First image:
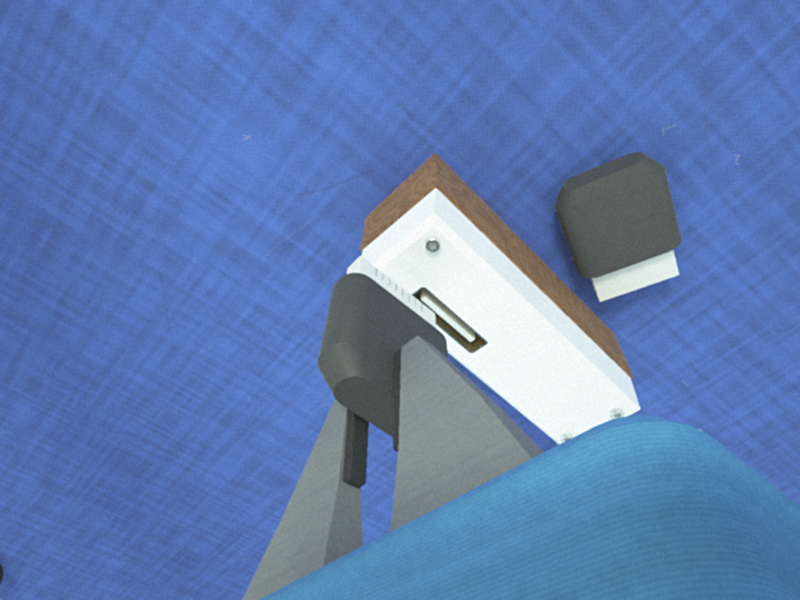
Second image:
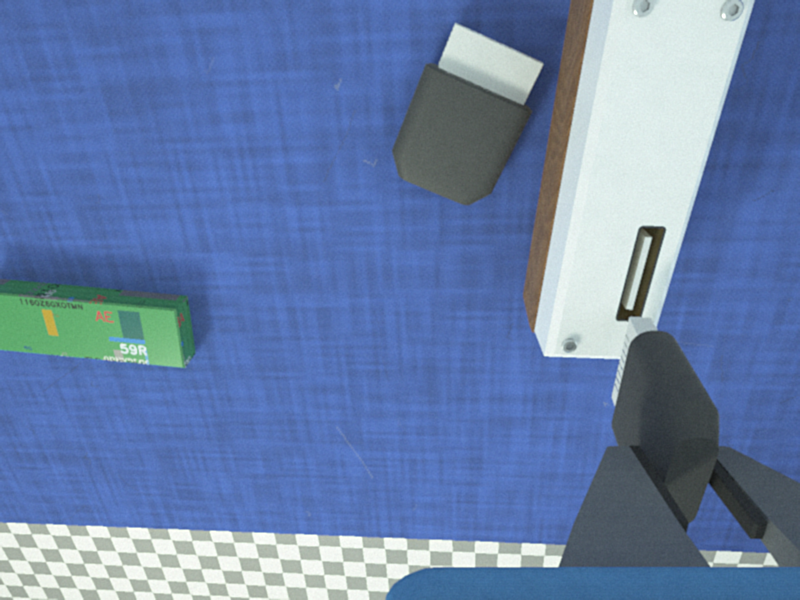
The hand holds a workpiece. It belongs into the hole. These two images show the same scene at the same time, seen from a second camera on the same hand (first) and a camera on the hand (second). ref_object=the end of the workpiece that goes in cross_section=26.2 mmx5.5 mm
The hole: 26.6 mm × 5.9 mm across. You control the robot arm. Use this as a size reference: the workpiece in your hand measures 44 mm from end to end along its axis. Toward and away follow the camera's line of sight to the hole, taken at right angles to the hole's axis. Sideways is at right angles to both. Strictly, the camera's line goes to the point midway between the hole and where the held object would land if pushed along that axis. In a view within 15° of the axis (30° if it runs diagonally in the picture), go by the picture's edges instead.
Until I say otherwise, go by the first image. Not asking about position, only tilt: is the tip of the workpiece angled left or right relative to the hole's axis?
Left
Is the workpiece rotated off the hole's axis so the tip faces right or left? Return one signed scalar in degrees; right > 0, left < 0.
-4
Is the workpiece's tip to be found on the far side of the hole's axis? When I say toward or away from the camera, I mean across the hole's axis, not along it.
No
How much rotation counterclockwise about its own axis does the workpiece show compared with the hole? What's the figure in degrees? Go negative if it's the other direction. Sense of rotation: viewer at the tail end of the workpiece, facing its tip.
2
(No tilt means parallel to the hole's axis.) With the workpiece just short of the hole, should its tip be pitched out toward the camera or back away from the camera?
Out toward the camera
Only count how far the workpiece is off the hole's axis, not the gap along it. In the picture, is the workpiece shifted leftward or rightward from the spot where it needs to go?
It's shifted leftward.
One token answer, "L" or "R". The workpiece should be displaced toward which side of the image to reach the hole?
R
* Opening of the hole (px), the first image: [448, 321]
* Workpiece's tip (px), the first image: [392, 291]
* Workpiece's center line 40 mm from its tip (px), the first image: [387, 398]
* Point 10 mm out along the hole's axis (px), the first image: [447, 345]
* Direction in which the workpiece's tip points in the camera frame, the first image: [0.01, -0.55, 0.83]
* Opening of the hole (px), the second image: [639, 275]
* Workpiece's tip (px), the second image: [630, 359]
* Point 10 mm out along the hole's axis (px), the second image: [654, 293]
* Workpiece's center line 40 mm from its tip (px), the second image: [678, 468]
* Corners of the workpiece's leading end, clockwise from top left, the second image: [629, 316], [651, 317], [631, 398], [611, 397]
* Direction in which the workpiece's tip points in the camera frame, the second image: [0.11, -0.47, 0.88]
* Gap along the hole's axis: 7.2 mm
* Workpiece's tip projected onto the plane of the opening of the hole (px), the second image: [621, 344]
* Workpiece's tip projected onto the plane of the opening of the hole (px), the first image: [395, 275]
